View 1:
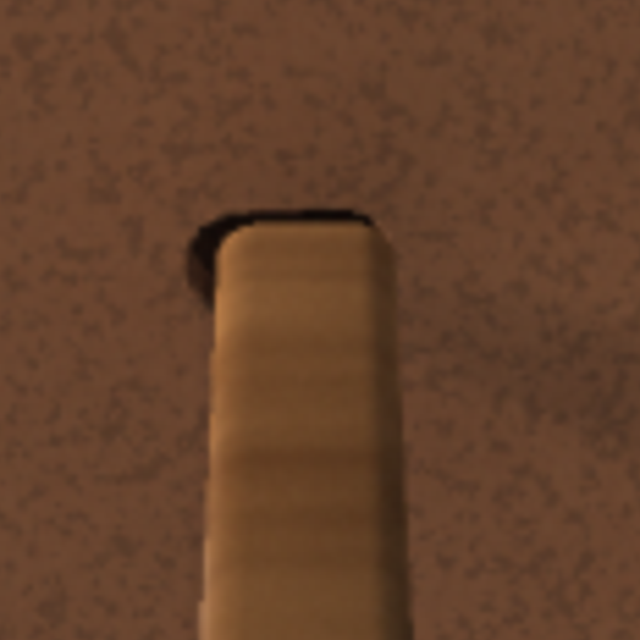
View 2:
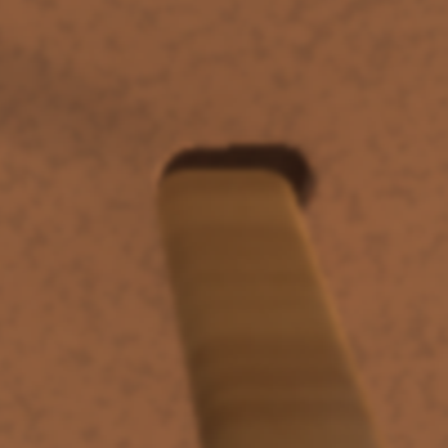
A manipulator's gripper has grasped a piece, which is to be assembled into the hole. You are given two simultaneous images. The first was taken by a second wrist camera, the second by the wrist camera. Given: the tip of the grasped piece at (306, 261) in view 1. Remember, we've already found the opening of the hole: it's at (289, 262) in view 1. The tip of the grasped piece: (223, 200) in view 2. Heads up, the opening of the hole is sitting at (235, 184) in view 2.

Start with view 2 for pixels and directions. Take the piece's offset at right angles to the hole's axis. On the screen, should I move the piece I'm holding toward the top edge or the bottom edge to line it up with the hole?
top
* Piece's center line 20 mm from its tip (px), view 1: (306, 456)
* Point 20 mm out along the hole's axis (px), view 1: (287, 455)
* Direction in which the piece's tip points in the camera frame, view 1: [0.02, -0.64, 0.77]
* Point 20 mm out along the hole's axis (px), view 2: (260, 266)
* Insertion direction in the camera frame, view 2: [-0.04, -0.34, 0.94]
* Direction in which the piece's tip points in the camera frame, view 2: [-0.04, -0.34, 0.94]
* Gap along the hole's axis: 1.4 mm
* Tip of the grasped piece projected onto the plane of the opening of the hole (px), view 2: (222, 195)
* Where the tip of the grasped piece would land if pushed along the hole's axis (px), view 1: (306, 249)

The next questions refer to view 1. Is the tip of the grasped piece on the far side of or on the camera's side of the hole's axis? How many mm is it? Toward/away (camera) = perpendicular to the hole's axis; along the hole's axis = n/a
0.7 mm to the camera's side
